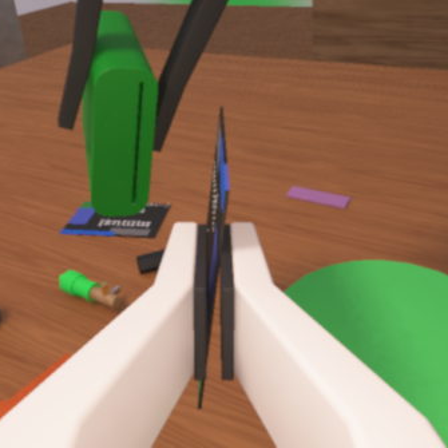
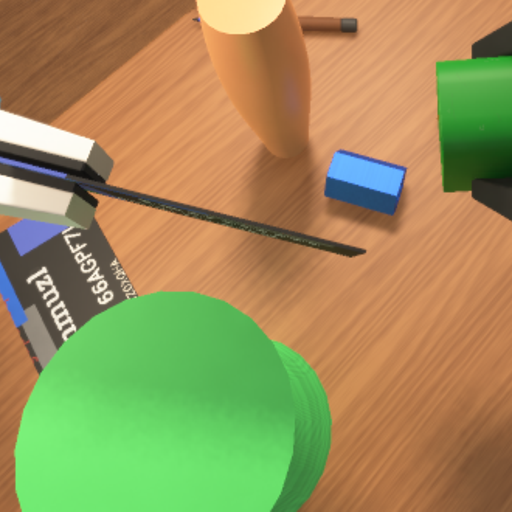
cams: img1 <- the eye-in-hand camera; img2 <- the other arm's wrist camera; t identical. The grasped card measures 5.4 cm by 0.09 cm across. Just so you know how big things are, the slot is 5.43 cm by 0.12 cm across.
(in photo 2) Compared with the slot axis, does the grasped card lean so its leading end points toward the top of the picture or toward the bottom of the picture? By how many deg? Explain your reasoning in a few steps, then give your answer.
Leading end at (358, 254)
50 mm back along its center line: (172, 207)
If it were straight, that would be at (174, 263)
The difference has a component of 57.3 px toward the top of the picture
At about 3.82 px/mm, that's 57.3 / 3.82 = 15.0 mm
Its back end leans asin(15.0 / 50) = 17° that way, so its leading end points toward the bottom of the picture
Final answer: down, 17°
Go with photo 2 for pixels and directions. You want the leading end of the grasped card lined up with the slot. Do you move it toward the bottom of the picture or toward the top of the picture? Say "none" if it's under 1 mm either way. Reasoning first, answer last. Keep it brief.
Leading end at (358, 254), slot at (441, 155)
Gap along the axis ≈ 23.7 mm
Pushed straight in, it lands at (447, 249)
Its miss has a component of 94.2 px toward the bottom of the picture
Scale that way ≈ 3.79 px/mm
Offset = 94.2 / 3.79 = 24.9 mm
Final answer: up
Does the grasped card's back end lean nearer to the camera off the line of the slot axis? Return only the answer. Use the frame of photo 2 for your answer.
yes
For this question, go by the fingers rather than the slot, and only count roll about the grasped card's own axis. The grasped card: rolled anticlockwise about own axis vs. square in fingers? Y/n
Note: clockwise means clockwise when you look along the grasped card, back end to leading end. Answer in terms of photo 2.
no
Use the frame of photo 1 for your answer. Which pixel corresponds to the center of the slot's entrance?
(137, 146)
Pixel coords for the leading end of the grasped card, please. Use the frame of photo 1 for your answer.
(213, 176)
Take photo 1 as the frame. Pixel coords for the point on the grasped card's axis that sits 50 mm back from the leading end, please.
(212, 234)
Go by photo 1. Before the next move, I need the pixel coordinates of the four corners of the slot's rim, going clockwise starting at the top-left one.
(140, 85), (143, 85), (135, 201), (132, 201)
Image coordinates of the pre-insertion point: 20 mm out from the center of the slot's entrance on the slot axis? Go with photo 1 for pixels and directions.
(145, 172)
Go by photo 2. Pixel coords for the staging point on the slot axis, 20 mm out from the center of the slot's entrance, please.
(367, 160)
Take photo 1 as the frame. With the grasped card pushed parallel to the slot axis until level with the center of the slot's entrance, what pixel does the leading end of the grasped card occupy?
(198, 146)
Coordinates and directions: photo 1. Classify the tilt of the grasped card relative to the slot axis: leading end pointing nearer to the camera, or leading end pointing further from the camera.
further
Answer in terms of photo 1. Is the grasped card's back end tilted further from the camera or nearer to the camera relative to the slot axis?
nearer
